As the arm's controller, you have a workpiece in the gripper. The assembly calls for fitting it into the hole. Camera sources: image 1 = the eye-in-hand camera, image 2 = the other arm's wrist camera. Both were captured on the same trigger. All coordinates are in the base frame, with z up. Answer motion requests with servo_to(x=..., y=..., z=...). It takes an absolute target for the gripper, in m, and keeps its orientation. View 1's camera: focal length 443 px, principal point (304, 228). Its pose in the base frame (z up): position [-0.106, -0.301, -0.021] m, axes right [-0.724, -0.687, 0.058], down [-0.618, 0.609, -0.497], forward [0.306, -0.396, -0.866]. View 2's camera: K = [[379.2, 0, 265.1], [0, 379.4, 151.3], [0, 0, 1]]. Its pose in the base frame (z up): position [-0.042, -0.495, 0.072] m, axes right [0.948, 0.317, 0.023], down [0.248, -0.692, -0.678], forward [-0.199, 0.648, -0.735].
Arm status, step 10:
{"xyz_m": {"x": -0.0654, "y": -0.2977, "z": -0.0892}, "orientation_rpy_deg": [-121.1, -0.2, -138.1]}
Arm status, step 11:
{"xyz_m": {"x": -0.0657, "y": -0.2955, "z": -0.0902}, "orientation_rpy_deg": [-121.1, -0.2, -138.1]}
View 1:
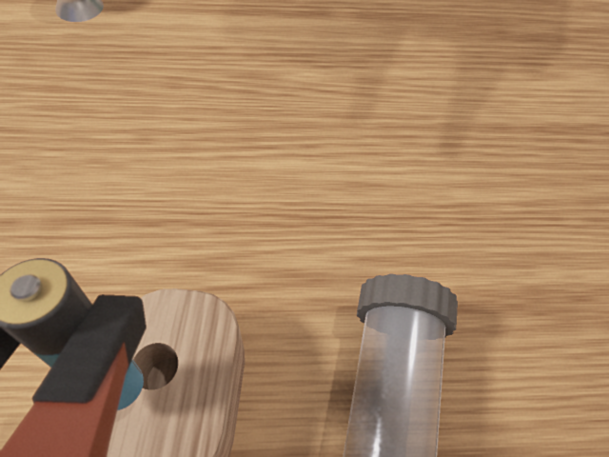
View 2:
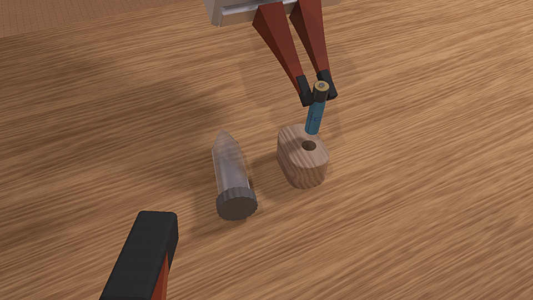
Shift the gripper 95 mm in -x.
servo_to(x=-0.1607, y=-0.2955, z=-0.0902)
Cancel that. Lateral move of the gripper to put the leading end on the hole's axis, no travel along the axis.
servo_to(x=-0.0648, y=-0.3032, z=-0.0902)
